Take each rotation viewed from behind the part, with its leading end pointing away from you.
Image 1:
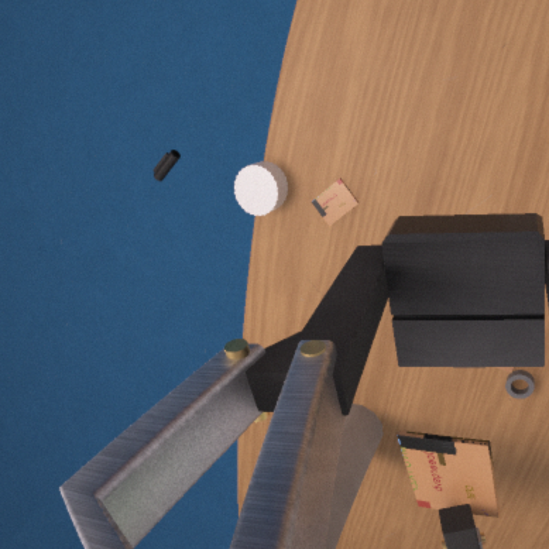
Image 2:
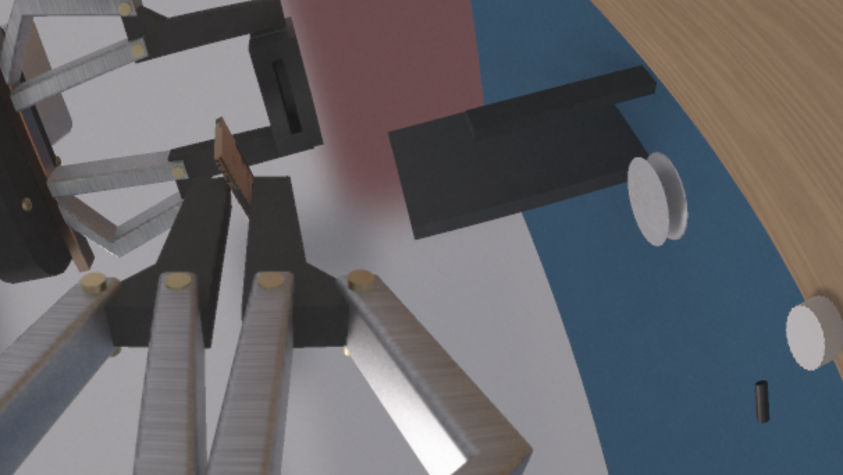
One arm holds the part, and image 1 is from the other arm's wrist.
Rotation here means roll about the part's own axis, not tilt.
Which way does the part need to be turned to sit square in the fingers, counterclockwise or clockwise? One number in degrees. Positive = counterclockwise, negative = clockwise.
-23.9
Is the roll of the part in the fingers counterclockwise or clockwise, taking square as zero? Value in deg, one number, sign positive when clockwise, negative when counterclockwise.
-23.9
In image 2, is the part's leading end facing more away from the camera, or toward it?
away
